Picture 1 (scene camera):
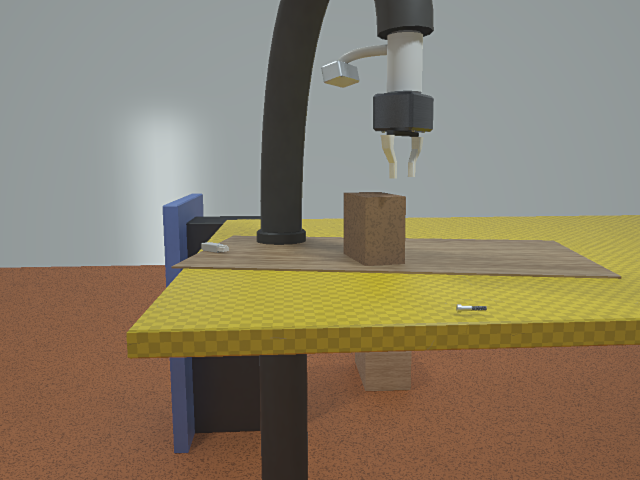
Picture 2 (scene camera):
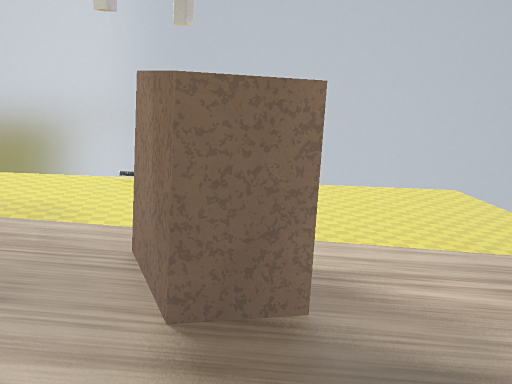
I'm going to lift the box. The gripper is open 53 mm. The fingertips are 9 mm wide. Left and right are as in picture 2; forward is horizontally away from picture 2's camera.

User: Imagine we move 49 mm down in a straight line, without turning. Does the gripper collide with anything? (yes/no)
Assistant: no
